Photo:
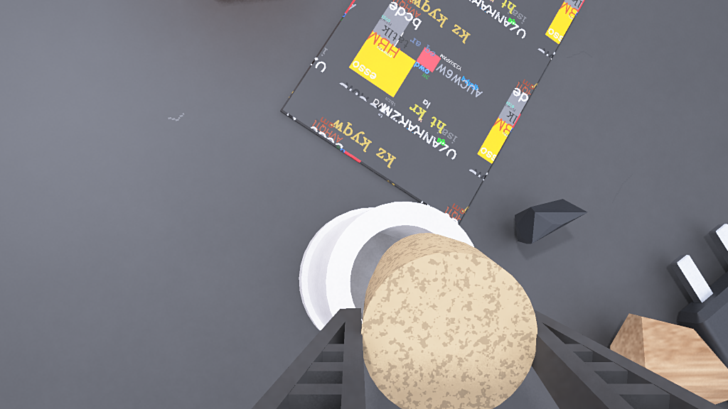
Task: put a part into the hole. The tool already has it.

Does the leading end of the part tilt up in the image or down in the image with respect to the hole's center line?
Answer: up
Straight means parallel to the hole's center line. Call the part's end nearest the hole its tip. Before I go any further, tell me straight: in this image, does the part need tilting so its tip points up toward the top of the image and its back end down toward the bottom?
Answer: No
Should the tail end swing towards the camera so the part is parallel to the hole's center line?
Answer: no
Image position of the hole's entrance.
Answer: [406, 282]
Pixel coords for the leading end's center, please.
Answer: [425, 283]
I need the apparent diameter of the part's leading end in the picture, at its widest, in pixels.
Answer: 104 px
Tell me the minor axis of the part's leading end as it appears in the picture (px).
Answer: 99 px
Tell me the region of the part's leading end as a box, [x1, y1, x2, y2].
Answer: [373, 233, 477, 332]
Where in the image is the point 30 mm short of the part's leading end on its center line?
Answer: [443, 325]
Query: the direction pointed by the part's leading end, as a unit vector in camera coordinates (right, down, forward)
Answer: [0.00, -0.15, 0.99]
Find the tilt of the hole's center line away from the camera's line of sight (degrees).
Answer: 17 degrees
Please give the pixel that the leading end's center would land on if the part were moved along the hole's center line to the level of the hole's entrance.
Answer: [406, 282]
